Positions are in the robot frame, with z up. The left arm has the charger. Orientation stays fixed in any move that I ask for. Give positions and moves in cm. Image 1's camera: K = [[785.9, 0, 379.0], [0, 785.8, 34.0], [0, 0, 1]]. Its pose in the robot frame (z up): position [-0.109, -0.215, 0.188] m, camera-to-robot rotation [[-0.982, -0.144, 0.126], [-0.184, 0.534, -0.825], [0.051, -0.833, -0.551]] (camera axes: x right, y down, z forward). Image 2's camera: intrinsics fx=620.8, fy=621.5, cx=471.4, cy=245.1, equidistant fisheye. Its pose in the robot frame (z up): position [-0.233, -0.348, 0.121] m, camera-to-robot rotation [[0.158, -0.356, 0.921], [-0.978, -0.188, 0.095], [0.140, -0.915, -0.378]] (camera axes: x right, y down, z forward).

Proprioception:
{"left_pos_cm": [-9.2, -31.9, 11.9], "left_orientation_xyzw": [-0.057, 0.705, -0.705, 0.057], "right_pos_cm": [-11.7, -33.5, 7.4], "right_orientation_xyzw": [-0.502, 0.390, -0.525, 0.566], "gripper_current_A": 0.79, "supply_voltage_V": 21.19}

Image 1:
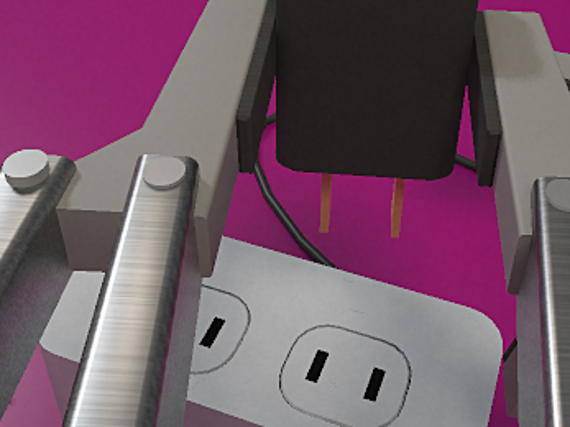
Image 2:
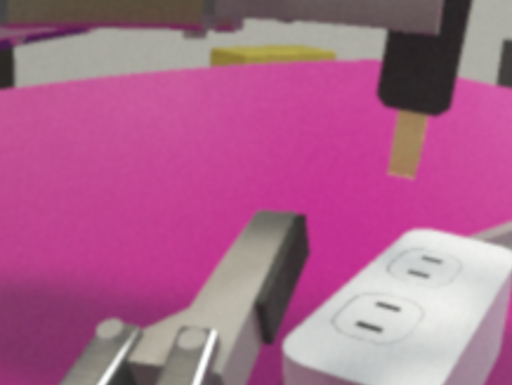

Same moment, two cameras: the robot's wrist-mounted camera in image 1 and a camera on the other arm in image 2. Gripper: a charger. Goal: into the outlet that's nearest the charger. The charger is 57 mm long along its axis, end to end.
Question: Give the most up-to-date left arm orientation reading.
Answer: [-0.057, 0.705, -0.705, 0.057]
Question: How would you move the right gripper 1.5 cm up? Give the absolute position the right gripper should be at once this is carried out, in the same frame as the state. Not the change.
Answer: [-11.7, -33.5, 8.9]
